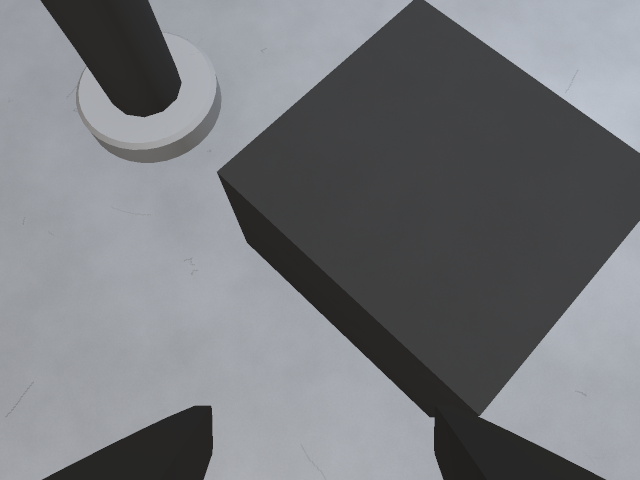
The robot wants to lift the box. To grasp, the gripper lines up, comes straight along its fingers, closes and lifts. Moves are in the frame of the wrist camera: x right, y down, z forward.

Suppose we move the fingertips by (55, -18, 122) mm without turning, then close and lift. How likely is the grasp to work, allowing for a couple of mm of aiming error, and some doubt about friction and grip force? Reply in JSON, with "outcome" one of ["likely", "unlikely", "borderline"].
{"outcome": "unlikely"}

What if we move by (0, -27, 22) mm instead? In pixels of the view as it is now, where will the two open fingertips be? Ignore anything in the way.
(226, 318) and (418, 318)

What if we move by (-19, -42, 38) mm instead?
(179, 268) and (354, 268)

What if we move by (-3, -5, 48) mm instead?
(230, 365) and (396, 365)

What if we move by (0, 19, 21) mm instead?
(226, 462) and (419, 462)

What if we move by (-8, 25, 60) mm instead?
(225, 434) and (380, 434)
